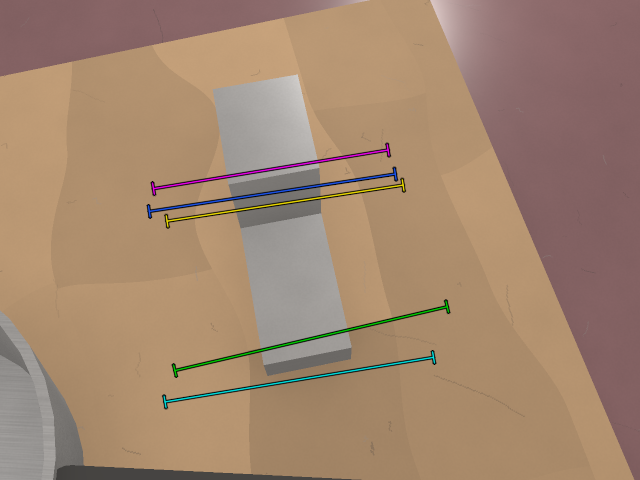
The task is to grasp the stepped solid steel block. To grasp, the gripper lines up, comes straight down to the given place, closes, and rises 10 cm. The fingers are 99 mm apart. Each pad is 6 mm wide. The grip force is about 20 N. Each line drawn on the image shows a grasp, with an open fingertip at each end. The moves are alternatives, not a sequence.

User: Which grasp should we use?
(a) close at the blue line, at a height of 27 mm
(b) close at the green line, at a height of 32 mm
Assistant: (a)

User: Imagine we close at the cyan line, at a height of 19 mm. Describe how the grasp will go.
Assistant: The fingers miss it, and close on air.

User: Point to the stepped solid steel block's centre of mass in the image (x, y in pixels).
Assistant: (277, 200)
